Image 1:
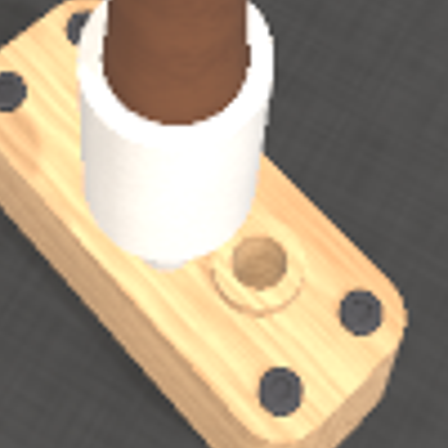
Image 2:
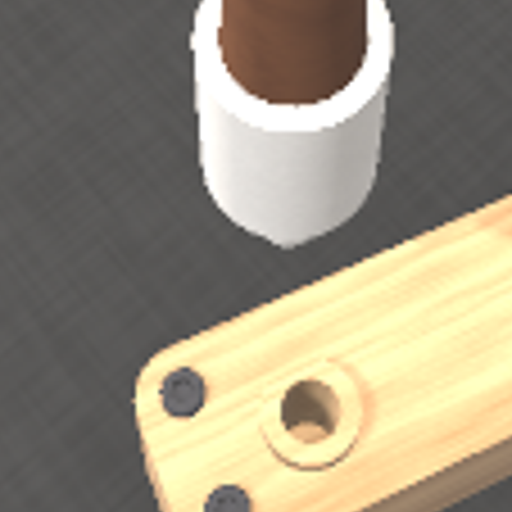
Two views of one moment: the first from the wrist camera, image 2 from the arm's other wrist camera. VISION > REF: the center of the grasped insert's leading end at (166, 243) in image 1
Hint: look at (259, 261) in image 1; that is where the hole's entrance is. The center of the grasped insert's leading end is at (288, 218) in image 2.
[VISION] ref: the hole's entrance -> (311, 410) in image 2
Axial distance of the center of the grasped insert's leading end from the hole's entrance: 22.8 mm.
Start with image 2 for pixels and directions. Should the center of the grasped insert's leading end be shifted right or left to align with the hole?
Right
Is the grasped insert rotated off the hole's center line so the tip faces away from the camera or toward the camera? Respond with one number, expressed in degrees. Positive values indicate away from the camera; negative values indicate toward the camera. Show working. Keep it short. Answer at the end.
Tip at (288, 218)
30 mm back along its center line: (291, 95)
If it were straight, that would be at (293, 90)
The difference has a component of 4.9 px toward the camera
At about 10.19 px/mm, that's 4.9 / 10.19 = 0.5 mm
Its tail end leans asin(0.5 / 30) = 1° that way, so its tip points away from the camera
Final answer: 1
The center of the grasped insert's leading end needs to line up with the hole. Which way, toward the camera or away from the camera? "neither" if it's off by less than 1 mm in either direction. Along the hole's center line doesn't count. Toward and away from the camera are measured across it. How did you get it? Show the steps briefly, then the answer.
Image 2: tip at (288, 218), hole at (311, 410)
Image 1: tip at (166, 243), hole at (259, 261)
Let g be the gap along the axis, d the offset away from image 2's camera, and s the offset to the right in image 2
s ≈ -3.8 mm
In image 2 it looks 18.2 mm out along the axis: 0.28 g + 0.96 d + 0.03 s = 18.2
In image 1 it looks 0.5 mm out along the axis: 0.36 g - 0.37 d + 0.86 s = 0.5
Solving: g = 23.1 mm, d = 12.3 mm
Final answer: Toward
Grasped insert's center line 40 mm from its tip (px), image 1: (175, 65)
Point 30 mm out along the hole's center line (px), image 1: (272, 153)
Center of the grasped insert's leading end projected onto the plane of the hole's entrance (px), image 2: (285, 294)
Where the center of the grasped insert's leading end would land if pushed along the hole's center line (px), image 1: (165, 319)
